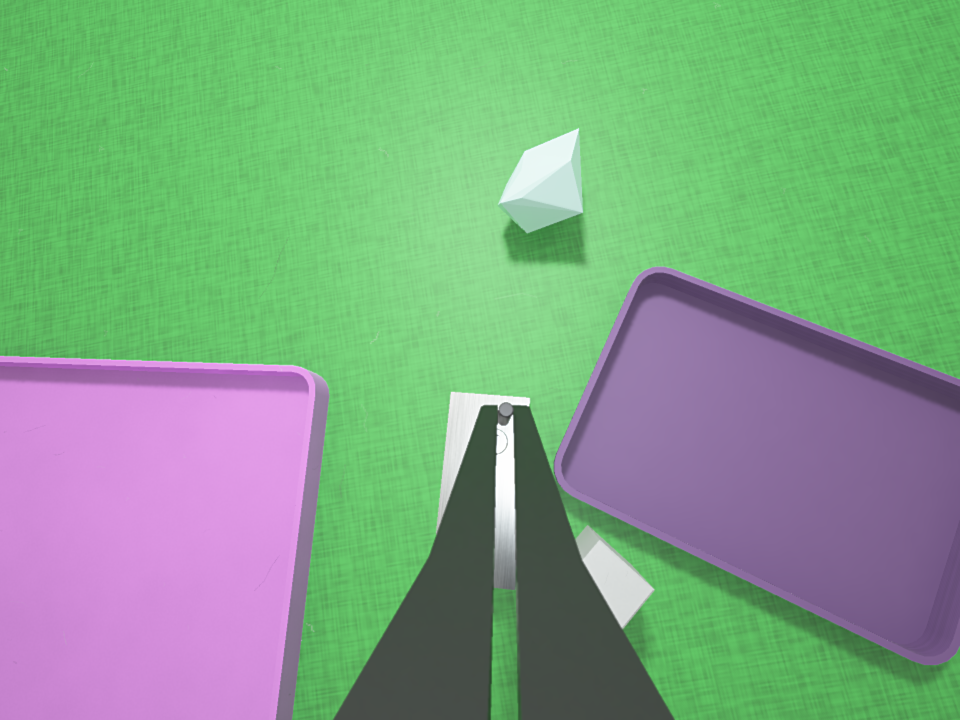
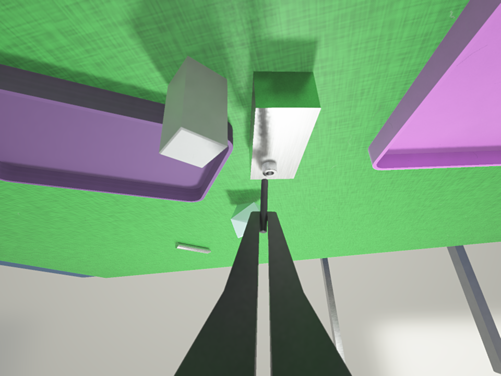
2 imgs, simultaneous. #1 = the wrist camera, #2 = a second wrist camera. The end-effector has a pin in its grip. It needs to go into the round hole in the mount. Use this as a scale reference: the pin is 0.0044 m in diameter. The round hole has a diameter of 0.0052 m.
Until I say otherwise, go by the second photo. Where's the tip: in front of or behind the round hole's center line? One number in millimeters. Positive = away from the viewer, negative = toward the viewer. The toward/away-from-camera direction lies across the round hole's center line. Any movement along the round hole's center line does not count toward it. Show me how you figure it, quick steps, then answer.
Tip at (264, 179), round hole at (269, 173)
Gap along the axis ≈ 0.3 mm
Pushed straight in, it lands at (264, 179)
Its miss has a component of 5.7 px away from the viewer
Scale that way ≈ 0.79 px/mm
Offset = 5.7 / 0.79 = 7.2 mm
Final answer: 7.2
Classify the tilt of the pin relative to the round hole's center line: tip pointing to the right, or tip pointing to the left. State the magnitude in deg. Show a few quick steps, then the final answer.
Tip at (264, 179)
30 mm back along its center line: (263, 226)
If it were straight, that would be at (268, 226)
The difference has a component of 4.9 px to the left
At about 1.74 px/mm, that's 4.9 / 1.74 = 2.8 mm
Its back end leans asin(2.8 / 30) = 5° that way, so its tip points to the right
Final answer: right, 5°
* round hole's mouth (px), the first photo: (494, 441)
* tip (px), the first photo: (503, 419)
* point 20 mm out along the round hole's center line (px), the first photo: (488, 438)
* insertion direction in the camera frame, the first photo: [0.10, 0.20, 0.97]
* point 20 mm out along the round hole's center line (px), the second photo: (272, 204)
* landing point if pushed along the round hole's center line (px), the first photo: (503, 420)
